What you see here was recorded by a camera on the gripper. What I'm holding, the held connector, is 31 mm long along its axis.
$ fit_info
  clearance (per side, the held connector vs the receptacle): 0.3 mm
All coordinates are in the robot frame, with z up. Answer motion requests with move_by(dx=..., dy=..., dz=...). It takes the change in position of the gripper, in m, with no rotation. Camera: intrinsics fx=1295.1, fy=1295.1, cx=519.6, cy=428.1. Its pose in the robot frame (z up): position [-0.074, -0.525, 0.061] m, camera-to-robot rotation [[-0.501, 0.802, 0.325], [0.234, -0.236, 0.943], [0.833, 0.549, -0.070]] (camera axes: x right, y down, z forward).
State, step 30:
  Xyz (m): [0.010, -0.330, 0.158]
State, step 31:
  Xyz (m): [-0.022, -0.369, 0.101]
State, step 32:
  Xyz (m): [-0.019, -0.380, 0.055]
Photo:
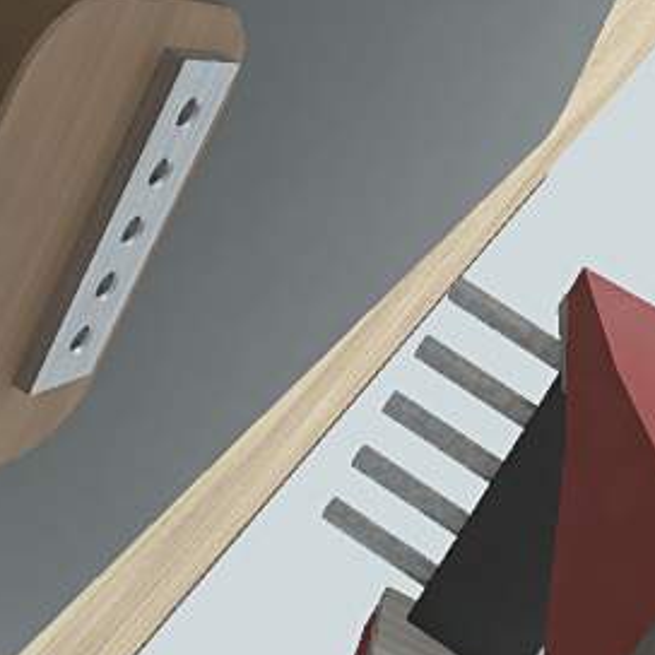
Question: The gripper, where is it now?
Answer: [-0.019, -0.380, 0.055]
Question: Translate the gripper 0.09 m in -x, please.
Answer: move_by(dx=-0.090, dy=0.000, dz=0.000)
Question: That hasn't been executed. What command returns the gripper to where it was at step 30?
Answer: move_by(dx=0.029, dy=0.050, dz=0.103)
